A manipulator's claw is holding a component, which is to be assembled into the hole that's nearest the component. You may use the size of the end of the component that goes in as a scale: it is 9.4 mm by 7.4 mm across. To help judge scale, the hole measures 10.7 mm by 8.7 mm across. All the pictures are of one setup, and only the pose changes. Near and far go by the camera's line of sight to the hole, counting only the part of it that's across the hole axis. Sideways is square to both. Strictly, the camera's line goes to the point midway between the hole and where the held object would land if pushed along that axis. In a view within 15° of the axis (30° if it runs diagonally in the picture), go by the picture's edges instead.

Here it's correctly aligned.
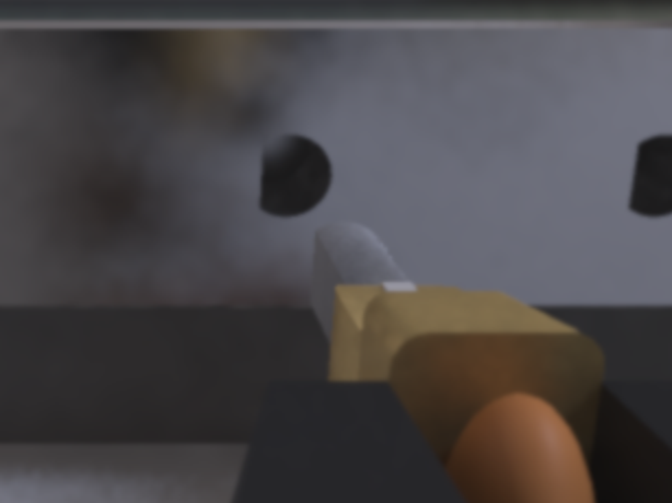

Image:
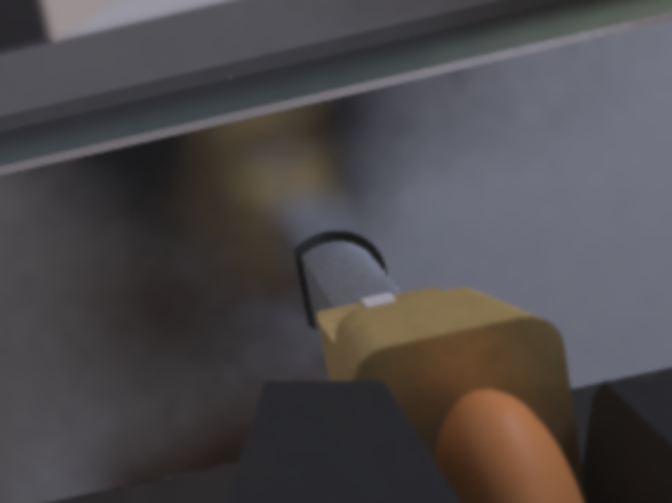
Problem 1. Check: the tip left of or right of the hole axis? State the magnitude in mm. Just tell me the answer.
0 mm
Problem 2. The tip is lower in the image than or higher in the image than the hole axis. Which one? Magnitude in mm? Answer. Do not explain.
0 mm
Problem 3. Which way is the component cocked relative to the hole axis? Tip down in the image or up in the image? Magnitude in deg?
0 degrees
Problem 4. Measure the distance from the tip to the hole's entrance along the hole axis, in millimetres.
0 mm

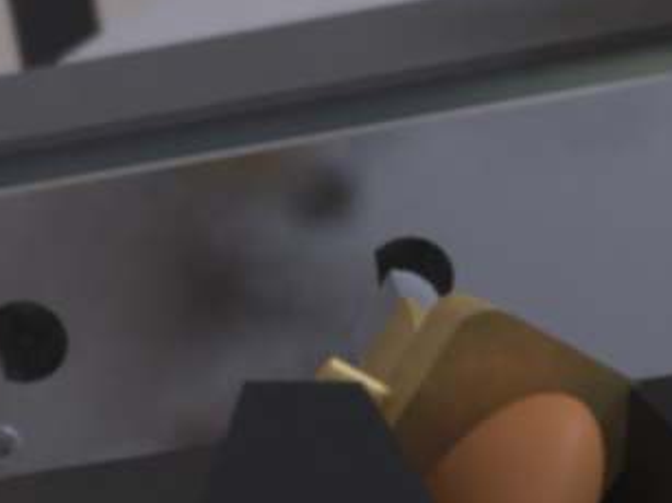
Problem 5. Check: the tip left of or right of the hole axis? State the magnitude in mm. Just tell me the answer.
Left, 3 mm
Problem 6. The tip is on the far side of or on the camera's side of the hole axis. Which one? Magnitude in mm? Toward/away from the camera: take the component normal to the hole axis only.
Camera's side, 6 mm
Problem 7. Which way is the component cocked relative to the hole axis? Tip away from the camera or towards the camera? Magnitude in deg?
Away, 9 degrees
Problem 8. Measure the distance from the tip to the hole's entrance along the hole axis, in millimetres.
19 mm

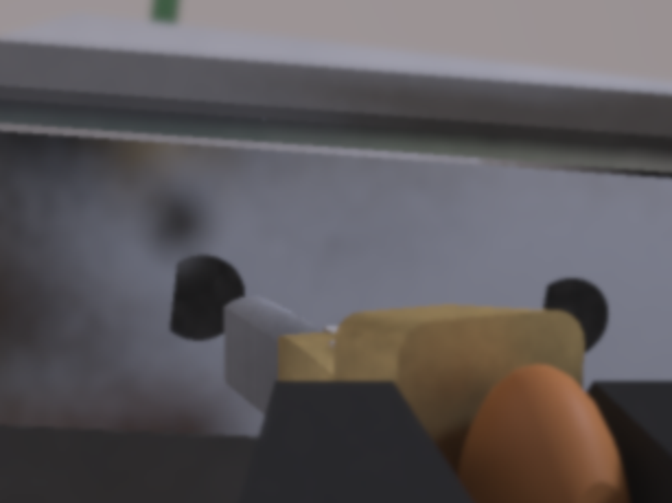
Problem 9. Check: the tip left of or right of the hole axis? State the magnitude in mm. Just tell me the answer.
Right, 2 mm
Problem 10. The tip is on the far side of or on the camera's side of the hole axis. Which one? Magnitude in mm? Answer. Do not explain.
Camera's side, 2 mm
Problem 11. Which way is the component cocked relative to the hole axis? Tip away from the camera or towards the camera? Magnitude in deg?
Away, 2 degrees
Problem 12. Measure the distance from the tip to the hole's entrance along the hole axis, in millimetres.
21 mm
